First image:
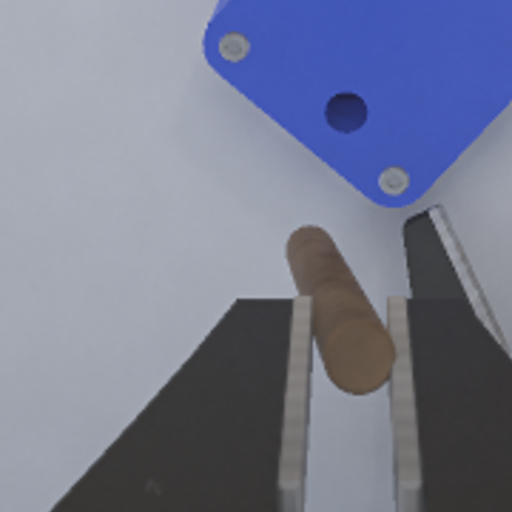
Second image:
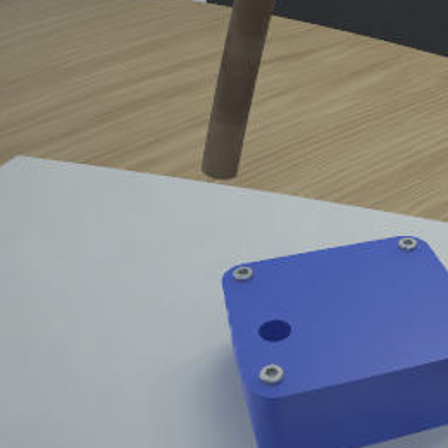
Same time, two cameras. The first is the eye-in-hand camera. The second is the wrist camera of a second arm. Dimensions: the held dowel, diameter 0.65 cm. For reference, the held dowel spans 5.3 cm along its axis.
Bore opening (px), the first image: [346, 112]
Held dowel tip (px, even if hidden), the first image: [309, 249]
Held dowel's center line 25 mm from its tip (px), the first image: [328, 290]
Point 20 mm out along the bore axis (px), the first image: [345, 159]
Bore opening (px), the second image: [274, 330]
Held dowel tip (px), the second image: [218, 174]
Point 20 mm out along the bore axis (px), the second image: [266, 253]
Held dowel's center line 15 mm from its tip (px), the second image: [234, 91]
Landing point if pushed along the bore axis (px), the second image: [242, 337]
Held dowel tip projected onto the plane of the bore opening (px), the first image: [317, 143]
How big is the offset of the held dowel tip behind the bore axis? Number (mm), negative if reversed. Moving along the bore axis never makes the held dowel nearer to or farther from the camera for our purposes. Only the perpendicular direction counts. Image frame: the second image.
-0.6
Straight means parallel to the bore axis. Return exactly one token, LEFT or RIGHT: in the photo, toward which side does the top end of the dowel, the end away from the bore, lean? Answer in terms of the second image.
RIGHT
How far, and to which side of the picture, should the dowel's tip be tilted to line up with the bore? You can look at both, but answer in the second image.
16° to the right
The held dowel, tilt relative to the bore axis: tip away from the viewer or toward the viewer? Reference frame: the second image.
Toward
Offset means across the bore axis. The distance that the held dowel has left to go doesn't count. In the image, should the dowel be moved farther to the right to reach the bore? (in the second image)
Yes
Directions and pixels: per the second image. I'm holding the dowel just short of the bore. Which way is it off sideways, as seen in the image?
Left.
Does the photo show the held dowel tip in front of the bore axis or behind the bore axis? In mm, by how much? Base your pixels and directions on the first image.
5.6 mm behind
